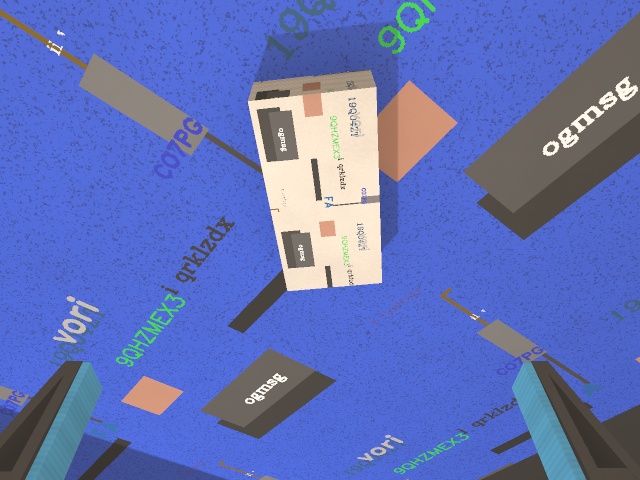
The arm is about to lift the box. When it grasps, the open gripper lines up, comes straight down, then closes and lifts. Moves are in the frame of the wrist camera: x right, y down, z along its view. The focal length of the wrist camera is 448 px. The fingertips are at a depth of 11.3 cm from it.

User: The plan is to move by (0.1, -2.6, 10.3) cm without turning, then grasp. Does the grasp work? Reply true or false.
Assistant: true
